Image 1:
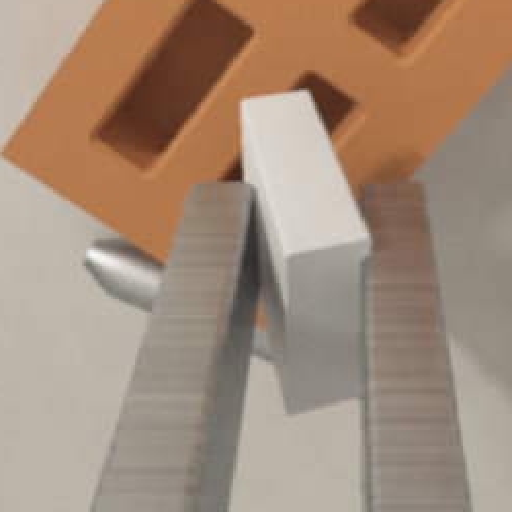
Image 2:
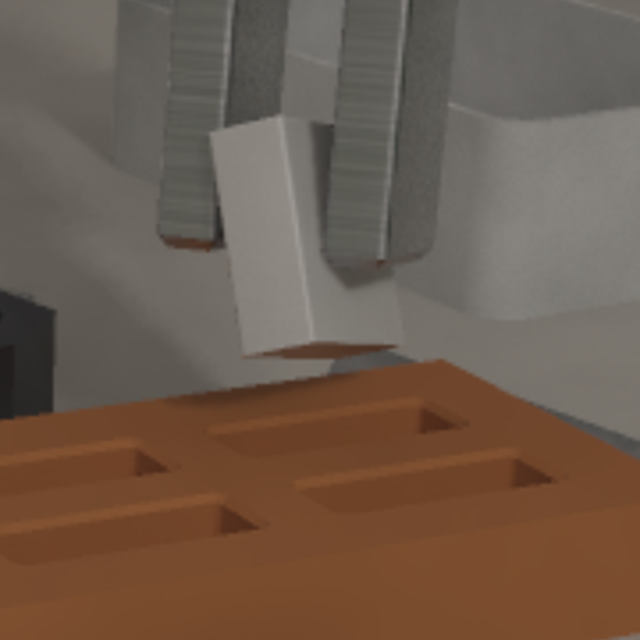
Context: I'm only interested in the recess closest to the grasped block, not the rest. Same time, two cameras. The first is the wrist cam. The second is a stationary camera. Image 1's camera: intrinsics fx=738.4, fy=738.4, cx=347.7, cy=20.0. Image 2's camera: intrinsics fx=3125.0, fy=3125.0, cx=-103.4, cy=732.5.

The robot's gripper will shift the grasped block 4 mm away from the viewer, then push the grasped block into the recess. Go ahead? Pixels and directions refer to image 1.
No. Tilt the grasped block's back end 23° to the left and 11° toward the viewer, pivoting on its leading end. Turn it 37° clockwise, as seen from its back end. Then make that move, and guide it straight in.
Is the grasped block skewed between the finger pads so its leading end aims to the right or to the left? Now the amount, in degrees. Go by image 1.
17° left
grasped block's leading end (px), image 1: (276, 176)
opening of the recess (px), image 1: (279, 163)
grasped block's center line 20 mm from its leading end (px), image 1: (302, 259)
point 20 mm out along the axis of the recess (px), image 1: (265, 214)
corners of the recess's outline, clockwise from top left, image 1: (309, 72), (364, 111), (251, 247), (198, 211)
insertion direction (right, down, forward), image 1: [0.04, -0.28, 0.96]
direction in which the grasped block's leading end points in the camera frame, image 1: [-0.29, -0.51, 0.81]
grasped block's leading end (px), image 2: (325, 351)
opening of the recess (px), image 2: (337, 426)
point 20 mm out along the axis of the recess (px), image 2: (346, 305)
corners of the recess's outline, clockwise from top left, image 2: (206, 429), (419, 398), (466, 424), (250, 456)
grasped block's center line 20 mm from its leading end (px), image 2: (306, 224)
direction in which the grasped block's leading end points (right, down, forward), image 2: [0.15, 0.99, 0.02]
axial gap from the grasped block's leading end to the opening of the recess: 13 mm
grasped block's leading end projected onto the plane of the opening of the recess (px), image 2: (319, 432)
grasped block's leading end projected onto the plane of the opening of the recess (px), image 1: (285, 144)
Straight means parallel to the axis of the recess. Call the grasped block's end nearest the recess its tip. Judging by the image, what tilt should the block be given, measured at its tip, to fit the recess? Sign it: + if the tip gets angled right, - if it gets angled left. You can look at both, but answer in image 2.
-13°
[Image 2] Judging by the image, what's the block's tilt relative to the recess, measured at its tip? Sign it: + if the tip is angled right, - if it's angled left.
13°
